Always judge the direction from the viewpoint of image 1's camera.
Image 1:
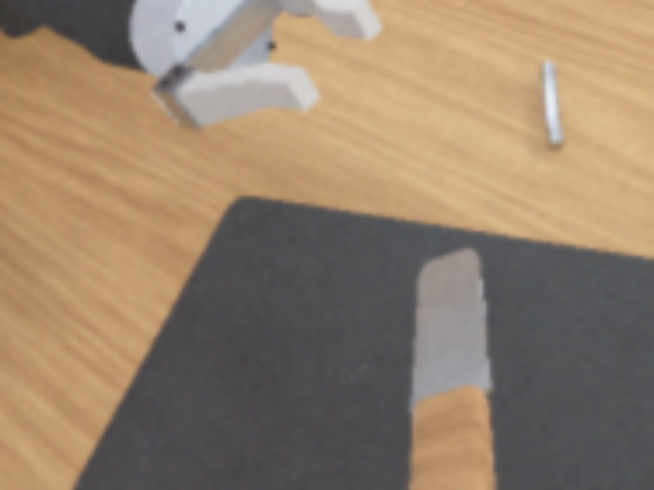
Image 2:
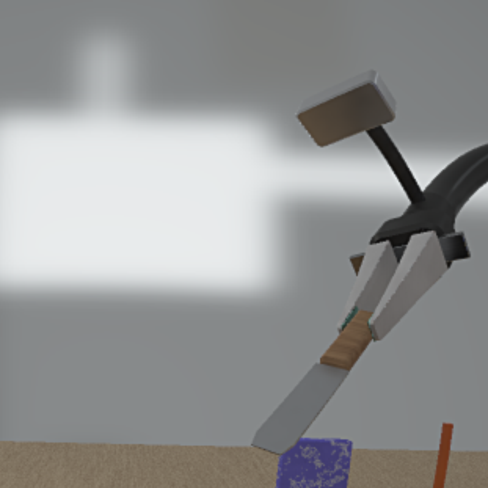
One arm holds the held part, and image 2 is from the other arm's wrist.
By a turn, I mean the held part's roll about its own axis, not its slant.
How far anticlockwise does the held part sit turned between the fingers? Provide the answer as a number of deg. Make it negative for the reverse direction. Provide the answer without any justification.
20
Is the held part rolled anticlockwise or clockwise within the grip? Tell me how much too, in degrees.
20° anticlockwise
